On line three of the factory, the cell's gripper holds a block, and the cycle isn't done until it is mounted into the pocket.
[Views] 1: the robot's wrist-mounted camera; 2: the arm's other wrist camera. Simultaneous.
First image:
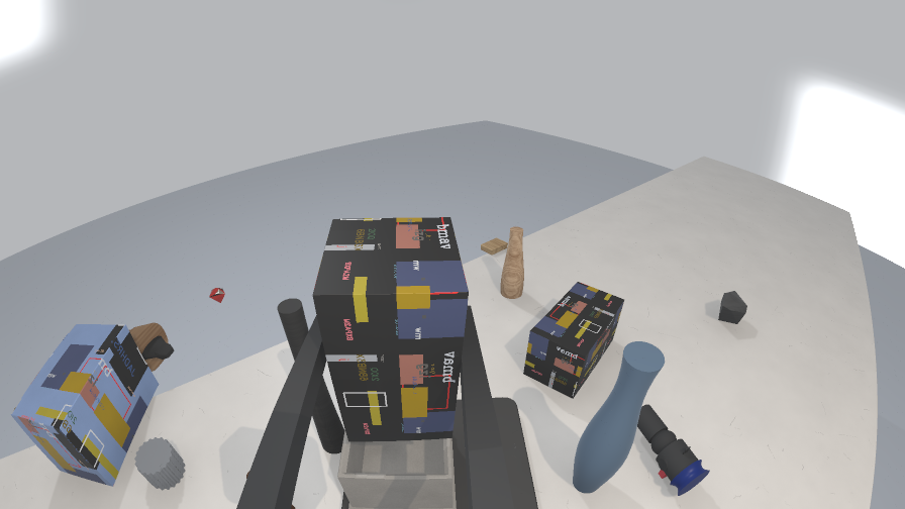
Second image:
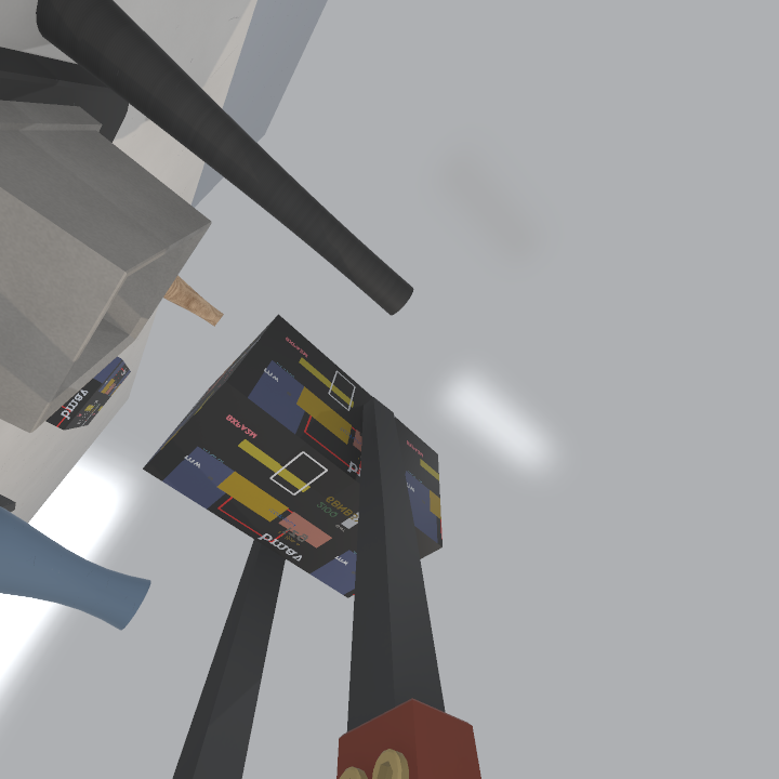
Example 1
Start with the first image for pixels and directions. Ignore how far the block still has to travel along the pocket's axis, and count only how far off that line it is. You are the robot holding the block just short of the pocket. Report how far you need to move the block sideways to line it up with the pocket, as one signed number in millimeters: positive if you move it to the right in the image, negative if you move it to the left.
-4.0 mm
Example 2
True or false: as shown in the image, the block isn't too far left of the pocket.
True
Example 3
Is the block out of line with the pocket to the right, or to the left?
right
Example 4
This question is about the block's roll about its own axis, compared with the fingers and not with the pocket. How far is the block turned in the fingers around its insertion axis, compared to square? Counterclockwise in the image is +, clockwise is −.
5°
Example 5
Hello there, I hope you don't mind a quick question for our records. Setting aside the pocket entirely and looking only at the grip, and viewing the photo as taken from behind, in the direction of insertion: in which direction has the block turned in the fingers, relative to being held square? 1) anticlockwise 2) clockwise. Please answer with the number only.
1
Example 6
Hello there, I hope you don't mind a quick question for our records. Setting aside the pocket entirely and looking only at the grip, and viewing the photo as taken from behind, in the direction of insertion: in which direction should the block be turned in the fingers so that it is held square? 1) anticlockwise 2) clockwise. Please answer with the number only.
2
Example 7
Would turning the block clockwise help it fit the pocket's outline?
Yes.
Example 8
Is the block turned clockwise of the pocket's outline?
No.
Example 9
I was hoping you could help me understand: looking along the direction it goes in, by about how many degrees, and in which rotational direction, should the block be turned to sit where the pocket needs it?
4° clockwise
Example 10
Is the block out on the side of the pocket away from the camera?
No
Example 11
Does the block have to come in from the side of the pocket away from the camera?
No
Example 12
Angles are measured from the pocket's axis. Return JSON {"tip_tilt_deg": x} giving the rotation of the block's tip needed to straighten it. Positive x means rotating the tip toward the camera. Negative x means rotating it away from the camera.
{"tip_tilt_deg": 5}
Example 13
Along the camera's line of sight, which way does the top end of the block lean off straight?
Toward the camera
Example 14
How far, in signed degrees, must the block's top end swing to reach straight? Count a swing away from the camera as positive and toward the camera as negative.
+5°
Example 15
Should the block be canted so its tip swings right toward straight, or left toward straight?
Right
